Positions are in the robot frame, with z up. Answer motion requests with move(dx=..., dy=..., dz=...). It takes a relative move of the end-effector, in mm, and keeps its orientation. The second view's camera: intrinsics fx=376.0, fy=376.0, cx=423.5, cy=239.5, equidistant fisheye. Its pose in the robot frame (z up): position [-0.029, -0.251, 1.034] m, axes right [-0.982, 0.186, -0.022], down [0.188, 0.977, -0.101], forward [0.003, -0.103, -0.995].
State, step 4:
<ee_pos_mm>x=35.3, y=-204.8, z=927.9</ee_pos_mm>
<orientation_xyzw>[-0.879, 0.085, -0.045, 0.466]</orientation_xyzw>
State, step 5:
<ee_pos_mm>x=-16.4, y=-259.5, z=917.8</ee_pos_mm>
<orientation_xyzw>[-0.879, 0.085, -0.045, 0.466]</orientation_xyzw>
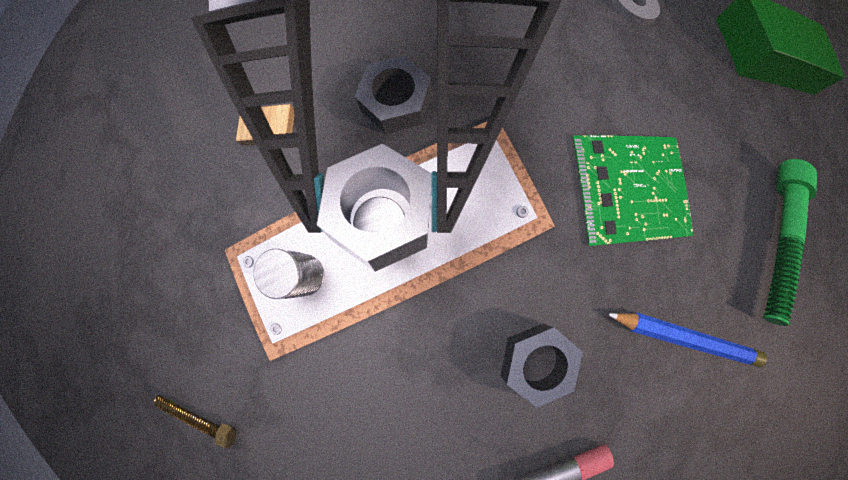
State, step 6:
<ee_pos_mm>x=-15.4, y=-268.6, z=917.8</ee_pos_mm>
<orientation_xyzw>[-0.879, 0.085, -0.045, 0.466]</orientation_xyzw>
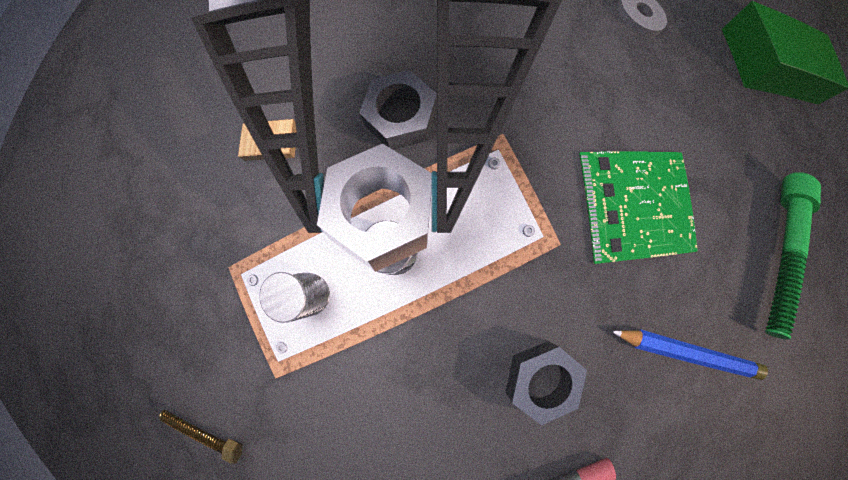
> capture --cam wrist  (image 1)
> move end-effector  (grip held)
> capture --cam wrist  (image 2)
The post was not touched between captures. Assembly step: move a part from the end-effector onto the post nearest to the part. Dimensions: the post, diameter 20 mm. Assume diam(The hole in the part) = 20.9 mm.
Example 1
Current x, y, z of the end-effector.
x=-15.4, y=-268.6, z=917.8
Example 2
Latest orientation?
[-0.879, 0.085, -0.045, 0.466]
